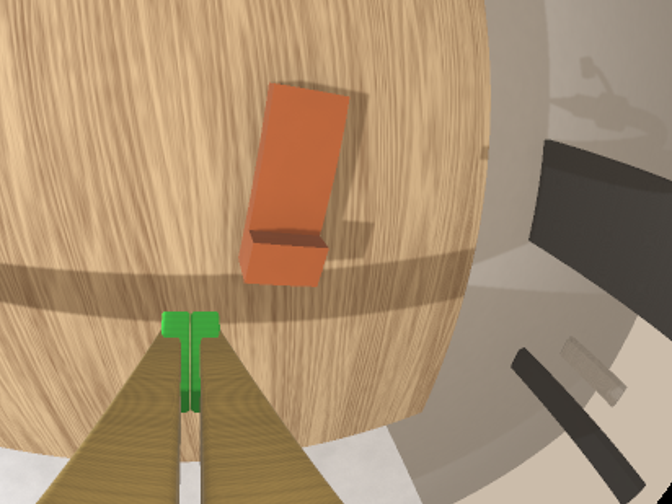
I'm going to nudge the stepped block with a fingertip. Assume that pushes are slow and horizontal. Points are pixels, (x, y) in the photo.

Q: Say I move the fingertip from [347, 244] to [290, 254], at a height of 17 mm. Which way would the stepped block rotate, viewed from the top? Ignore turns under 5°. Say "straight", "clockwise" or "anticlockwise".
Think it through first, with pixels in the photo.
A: In the photo, it goes mostly left.
The center of mass is at [291, 200].
The push's line passes below the center of mass.
Pushing left, below the center of mass, turns it clockwise.
Answer: clockwise
